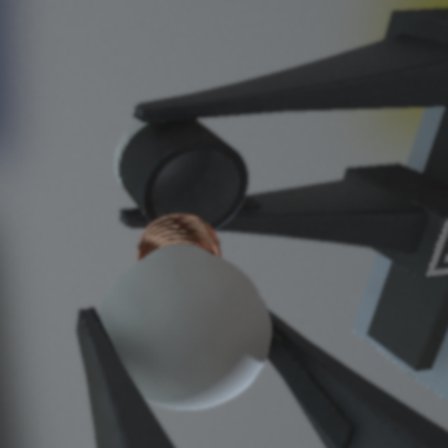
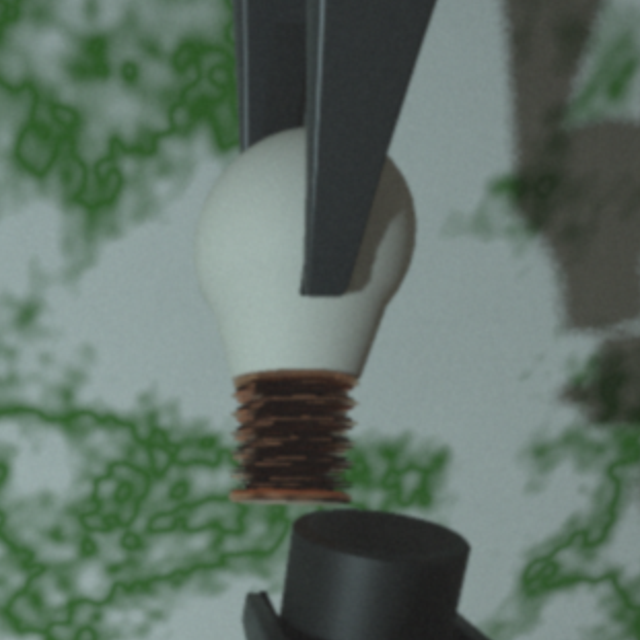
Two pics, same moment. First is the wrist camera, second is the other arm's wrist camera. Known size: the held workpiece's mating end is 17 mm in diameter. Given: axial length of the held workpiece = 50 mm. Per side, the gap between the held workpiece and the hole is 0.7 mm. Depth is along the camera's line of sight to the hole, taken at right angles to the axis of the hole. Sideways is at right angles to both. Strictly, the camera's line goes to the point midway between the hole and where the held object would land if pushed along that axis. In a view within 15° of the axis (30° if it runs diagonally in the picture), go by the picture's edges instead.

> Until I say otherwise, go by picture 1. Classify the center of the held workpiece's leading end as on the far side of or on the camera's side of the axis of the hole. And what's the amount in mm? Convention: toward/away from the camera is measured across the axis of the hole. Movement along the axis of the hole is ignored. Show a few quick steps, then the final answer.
Picture 1: leading end at (177, 246), hole at (195, 190)
Picture 2: leading end at (289, 502), hole at (379, 531)
Let g be the gap along the axis, d the offset away from picture 1's camera, and s the offset to the right in picture 1
s ≈ -10.3 mm
In picture 1 it looks 6.8 mm out along the axis: 0.51 g + 0.86 d + 0.05 s = 6.8
In picture 2 it looks 2.3 mm out along the axis: 0.96 g - 0.26 d - 0.11 s = 2.3
Solving: g = 3.0 mm, d = 6.7 mm
Answer: far side, 6.7 mm

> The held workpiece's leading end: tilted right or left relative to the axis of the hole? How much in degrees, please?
right, 13°
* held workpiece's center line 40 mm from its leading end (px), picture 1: (181, 342)
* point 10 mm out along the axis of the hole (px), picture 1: (213, 209)
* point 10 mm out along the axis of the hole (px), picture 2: (392, 460)
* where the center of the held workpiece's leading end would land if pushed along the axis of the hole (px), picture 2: (286, 523)
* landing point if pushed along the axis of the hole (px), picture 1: (173, 241)
